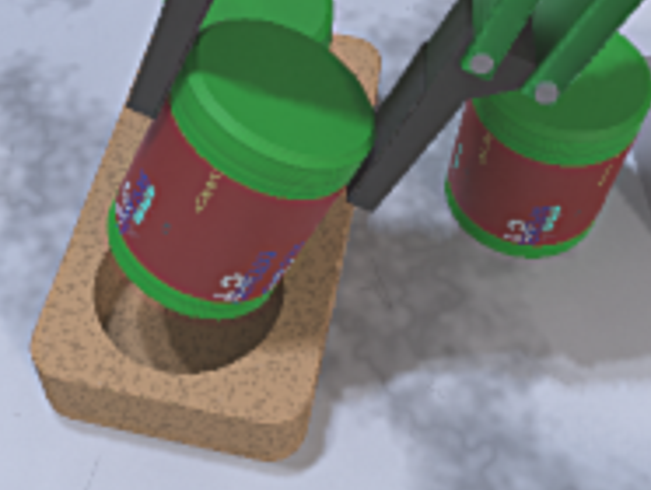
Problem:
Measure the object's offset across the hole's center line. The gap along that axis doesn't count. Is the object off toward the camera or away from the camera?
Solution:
away from the camera
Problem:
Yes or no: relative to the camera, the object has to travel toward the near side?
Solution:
Yes
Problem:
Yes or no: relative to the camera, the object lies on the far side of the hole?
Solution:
Yes
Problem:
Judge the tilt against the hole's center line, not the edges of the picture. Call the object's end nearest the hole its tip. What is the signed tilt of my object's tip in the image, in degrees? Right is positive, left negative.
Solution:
-24°
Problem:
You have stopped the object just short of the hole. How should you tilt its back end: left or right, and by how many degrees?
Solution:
Left, 24°
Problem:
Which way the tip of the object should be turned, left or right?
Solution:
It should be turned to the right.
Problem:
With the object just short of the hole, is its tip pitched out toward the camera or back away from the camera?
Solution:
Out toward the camera
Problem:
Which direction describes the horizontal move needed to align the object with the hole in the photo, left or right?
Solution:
Left
